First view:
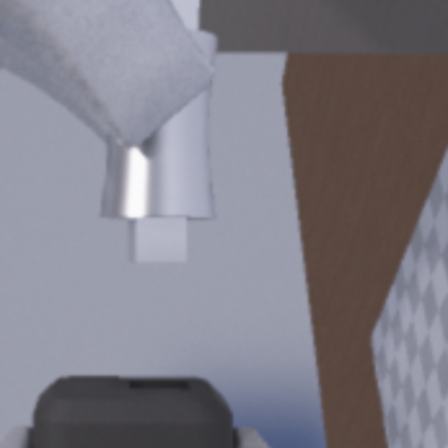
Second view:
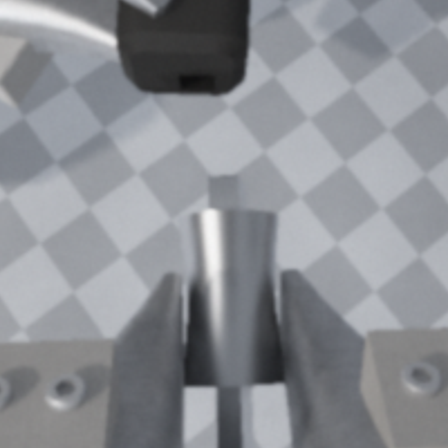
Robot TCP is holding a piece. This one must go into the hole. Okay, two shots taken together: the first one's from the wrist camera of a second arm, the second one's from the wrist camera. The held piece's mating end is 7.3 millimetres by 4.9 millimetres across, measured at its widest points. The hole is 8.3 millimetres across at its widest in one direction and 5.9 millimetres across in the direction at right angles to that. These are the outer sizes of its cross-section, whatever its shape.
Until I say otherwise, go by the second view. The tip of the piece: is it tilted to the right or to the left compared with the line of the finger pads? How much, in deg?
0°
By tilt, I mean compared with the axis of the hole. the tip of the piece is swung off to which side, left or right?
left
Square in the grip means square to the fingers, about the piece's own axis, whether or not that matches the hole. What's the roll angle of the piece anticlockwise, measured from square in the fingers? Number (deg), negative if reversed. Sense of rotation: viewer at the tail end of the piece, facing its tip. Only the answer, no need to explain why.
+12
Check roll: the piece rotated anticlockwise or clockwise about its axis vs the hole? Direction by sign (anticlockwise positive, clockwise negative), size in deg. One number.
+12
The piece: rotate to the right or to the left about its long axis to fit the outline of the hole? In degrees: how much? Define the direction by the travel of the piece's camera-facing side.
12° right
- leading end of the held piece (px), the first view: [156, 262]
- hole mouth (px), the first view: [159, 384]
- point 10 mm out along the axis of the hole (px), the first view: [160, 312]
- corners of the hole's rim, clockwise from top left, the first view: [128, 380], [187, 380], [190, 389], [129, 388]
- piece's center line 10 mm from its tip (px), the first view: [157, 193]
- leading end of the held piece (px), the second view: [227, 179]
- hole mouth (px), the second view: [197, 82]
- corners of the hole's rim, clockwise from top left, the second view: [178, 74], [214, 75], [214, 90], [180, 89]
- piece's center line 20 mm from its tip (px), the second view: [231, 304]
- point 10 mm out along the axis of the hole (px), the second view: [194, 140]
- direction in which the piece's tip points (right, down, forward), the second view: [-0.03, -0.96, 0.28]
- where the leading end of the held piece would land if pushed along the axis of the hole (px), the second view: [230, 83]
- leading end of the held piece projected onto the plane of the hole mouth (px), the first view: [155, 376]
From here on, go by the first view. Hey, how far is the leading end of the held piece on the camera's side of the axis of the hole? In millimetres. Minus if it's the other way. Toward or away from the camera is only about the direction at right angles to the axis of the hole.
-5.5
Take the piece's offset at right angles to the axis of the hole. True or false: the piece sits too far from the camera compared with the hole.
True
